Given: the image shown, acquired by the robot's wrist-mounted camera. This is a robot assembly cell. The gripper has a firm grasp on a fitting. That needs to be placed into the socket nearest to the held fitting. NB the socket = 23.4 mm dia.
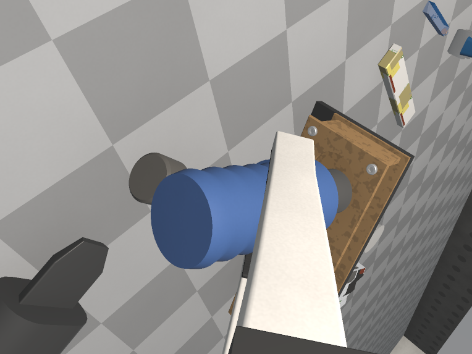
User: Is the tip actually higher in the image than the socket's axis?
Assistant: no
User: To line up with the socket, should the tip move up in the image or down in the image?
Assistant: up
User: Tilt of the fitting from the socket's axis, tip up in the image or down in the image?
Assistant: down
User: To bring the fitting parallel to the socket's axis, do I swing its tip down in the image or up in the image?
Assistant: up
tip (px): (333, 190)
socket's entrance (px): (330, 176)
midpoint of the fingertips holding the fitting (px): (278, 191)
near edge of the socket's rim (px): (351, 169)
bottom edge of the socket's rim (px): (338, 201)
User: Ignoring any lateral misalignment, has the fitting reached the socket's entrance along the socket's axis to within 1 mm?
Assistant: yes
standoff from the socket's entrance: 1 mm
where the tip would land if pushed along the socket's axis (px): (334, 190)
